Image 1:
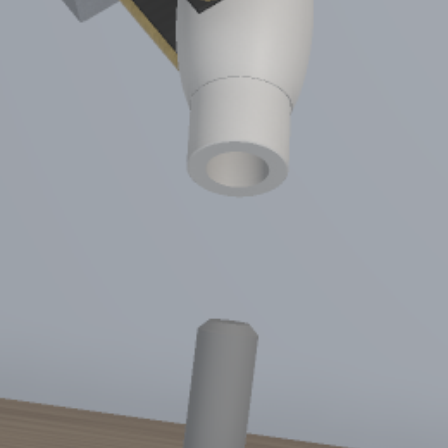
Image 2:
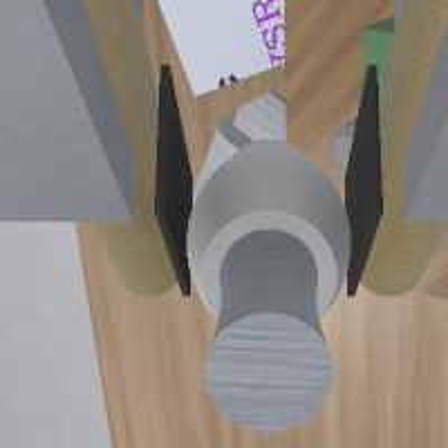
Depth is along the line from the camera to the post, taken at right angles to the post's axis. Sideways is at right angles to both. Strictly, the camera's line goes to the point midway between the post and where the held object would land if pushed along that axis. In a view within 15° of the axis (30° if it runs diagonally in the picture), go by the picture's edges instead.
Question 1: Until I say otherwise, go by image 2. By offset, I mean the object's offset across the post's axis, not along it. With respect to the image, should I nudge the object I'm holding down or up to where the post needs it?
down

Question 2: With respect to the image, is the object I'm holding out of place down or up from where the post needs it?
up

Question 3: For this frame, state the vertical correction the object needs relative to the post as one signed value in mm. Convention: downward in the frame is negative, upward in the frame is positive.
-2.2 mm

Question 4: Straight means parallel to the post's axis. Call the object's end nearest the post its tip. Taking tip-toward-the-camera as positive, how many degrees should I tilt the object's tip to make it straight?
34.4 degrees

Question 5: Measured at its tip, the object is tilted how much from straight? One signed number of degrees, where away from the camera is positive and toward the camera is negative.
+34.4°

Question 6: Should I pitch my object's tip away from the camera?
No.
